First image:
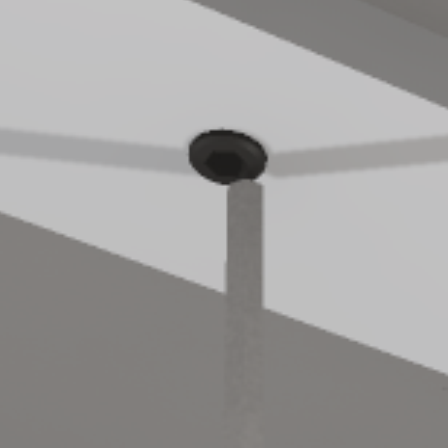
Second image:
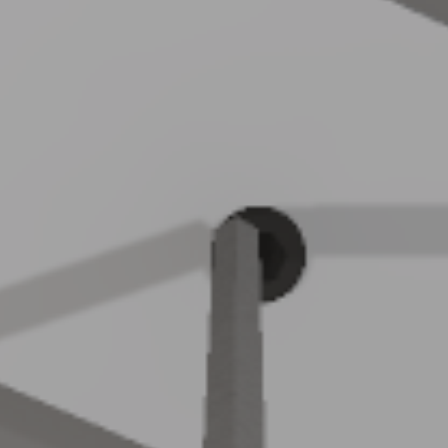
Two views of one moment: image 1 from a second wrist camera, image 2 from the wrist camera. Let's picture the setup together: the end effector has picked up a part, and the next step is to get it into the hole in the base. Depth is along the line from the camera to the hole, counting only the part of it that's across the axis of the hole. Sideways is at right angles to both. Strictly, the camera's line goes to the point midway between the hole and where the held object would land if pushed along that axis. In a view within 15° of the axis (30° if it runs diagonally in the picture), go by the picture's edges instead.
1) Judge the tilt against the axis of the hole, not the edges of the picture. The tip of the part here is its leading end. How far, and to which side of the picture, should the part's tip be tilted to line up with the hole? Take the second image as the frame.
7° to the left
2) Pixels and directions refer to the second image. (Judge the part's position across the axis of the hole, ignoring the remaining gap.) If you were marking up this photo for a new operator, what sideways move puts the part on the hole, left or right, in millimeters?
Right, 0.9 mm
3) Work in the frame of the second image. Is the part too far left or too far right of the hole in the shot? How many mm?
Left, 0.9 mm
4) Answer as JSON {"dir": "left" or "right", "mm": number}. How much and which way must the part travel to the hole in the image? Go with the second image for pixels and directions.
{"dir": "right", "mm": 0.9}
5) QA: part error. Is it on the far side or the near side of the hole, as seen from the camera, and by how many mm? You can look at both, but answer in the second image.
Near side, 2.2 mm
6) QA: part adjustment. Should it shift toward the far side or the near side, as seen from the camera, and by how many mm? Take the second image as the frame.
Far side, 2.2 mm
